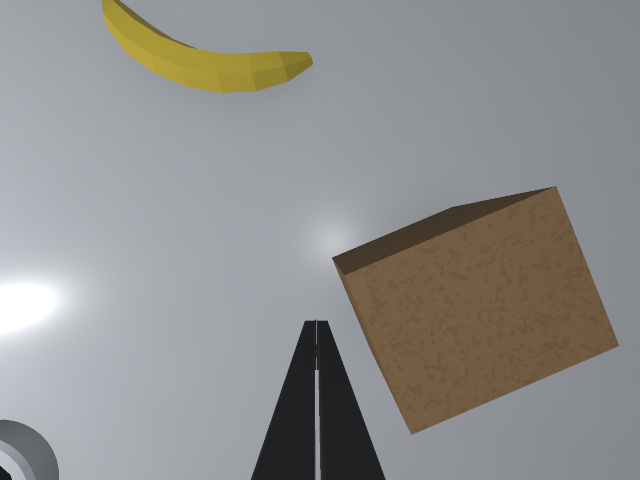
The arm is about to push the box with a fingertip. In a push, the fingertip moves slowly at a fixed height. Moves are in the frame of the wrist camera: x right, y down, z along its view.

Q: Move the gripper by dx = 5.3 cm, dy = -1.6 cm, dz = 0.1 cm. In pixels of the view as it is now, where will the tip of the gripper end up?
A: [402, 301]

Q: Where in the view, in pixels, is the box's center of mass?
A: [437, 290]

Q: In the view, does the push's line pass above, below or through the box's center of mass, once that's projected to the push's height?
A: Through it

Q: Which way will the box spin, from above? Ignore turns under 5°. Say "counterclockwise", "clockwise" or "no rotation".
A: no rotation

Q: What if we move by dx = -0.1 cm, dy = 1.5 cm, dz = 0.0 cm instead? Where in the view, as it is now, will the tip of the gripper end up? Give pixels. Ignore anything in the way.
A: [315, 351]

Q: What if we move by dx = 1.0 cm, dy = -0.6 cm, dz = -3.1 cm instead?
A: [334, 336]

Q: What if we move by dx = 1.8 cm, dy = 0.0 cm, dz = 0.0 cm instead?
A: [345, 327]

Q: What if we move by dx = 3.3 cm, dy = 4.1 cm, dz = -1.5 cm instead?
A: [373, 409]

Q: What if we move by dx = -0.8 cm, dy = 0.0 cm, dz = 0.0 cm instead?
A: [302, 327]

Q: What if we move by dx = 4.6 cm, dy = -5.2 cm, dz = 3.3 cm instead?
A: [380, 242]

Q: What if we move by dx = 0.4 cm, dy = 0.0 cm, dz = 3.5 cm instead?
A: [322, 313]
